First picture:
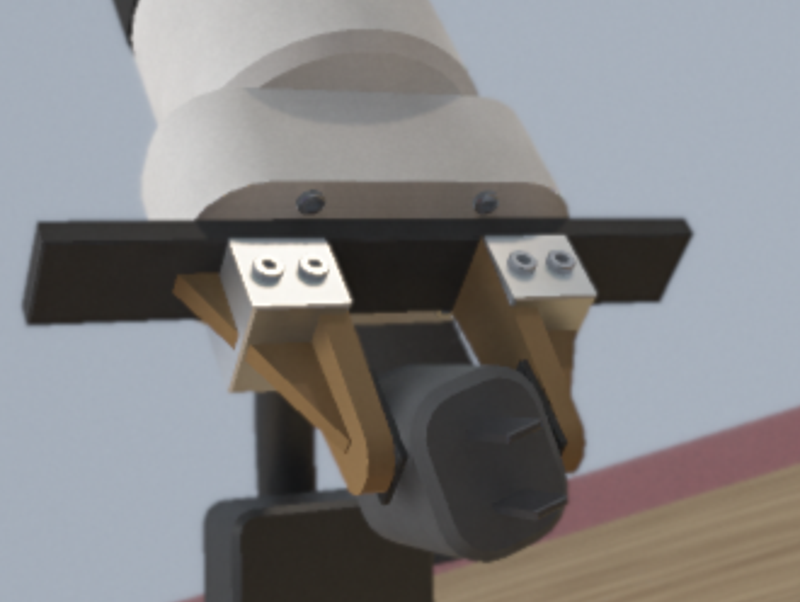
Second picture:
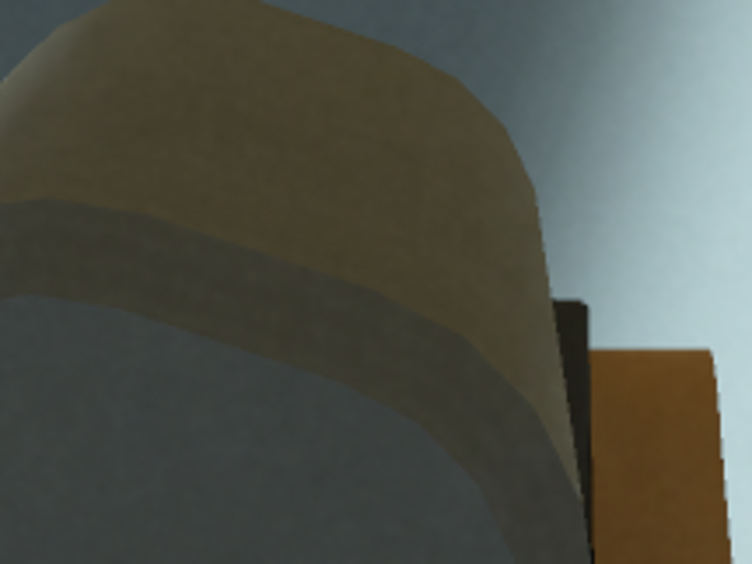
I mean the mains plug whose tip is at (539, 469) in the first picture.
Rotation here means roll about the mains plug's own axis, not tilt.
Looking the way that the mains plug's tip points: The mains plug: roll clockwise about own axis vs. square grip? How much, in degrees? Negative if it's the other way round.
19

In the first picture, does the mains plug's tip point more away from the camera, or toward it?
Toward

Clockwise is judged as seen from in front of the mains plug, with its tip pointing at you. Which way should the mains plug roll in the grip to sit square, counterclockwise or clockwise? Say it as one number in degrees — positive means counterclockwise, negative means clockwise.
-19

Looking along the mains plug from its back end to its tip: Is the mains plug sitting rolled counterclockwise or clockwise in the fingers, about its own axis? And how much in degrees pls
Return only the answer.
19 degrees clockwise

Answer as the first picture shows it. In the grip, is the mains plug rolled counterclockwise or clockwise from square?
Counterclockwise
